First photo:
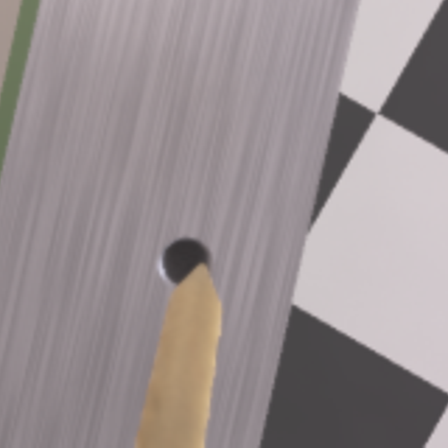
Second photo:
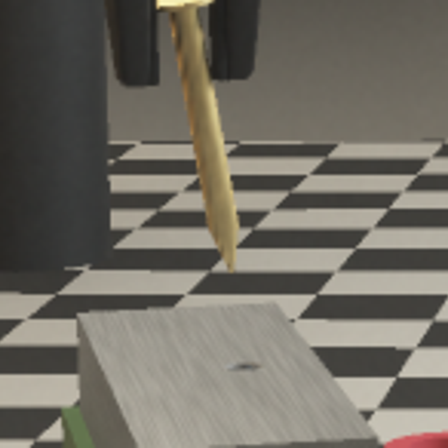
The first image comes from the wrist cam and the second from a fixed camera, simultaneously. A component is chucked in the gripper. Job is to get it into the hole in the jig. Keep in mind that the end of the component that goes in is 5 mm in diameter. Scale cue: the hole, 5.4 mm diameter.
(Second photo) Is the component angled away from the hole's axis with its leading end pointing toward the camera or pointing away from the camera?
away
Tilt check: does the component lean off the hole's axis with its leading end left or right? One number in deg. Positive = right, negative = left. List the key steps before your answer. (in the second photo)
Leading end at (232, 272)
30 mm back along its center line: (199, 95)
If it were straight, that would be at (227, 89)
The difference has a component of 27.9 px left
At about 6.14 px/mm, that's 27.9 / 6.14 = 4.5 mm
Its back end leans asin(4.5 / 30) = 9° that way, so its leading end points right
So: 9
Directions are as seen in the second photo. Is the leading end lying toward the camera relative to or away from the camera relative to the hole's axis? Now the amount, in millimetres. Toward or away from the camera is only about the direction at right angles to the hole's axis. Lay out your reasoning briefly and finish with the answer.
The second photo: leading end at (232, 272), hole at (244, 366)
The first photo: leading end at (202, 267), hole at (185, 264)
Let g be the gap along the axis, d the offset away from the second photo's camera, and s the offset to the right in the second photo
s ≈ -1.5 mm
In the second photo it looks 15.2 mm out along the axis: 0.98 g + 0.2 d = 15.2
In the first photo it looks 0.4 mm out along the axis: 0.44 g - 0.8 d + 0.41 s = 0.4
Solving: g = 14.2 mm, d = 6.5 mm
So: away, 6.5 mm
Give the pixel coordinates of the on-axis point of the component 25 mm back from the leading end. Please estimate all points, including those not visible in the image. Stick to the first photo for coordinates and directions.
(170, 438)
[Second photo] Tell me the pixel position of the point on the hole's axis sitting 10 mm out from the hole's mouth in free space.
(242, 304)
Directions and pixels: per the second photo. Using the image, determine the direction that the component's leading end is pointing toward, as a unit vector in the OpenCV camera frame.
[0.18, 0.98, 0.11]
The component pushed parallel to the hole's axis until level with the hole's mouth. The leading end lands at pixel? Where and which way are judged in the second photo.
(234, 358)
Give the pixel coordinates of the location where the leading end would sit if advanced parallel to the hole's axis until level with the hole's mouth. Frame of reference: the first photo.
(192, 206)
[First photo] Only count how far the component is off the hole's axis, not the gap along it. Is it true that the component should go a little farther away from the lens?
Yes
